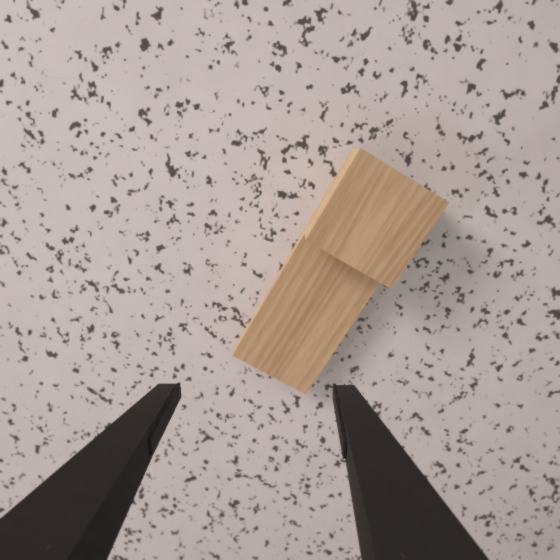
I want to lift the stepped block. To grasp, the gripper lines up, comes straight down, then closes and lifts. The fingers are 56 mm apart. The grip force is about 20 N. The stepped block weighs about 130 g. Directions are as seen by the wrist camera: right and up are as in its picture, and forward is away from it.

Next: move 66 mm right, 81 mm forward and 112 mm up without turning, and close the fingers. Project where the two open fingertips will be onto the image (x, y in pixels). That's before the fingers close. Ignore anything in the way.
(331, 153) and (431, 152)

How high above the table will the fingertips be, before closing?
24 mm

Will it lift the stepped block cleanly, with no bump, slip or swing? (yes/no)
no
